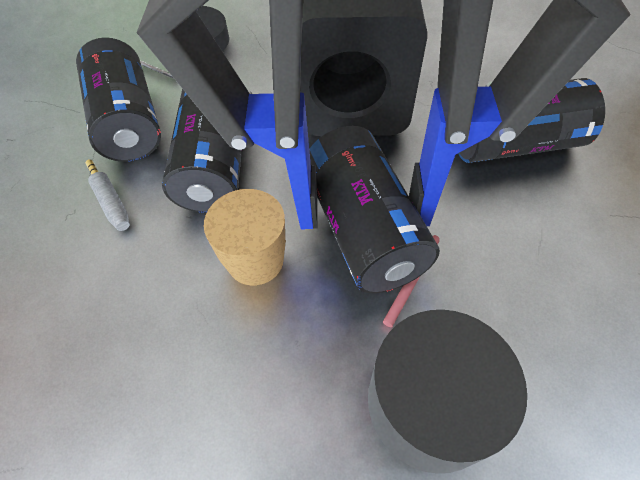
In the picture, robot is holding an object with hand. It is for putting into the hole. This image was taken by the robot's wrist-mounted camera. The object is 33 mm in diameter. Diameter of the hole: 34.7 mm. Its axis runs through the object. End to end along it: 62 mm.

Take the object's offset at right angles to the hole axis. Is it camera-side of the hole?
No.
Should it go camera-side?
Yes.
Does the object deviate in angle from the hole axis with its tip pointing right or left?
Left
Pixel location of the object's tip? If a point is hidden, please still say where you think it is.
(339, 155)
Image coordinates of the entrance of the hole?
(349, 87)
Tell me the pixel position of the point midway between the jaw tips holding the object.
(363, 211)
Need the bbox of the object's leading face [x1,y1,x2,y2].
[304, 125, 374, 181]
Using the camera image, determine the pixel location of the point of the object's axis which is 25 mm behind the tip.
(361, 197)
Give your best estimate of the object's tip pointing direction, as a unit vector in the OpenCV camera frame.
[-0.33, -0.78, 0.53]
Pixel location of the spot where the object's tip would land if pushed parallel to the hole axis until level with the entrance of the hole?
(338, 95)
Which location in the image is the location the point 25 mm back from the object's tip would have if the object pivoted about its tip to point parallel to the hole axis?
(341, 200)
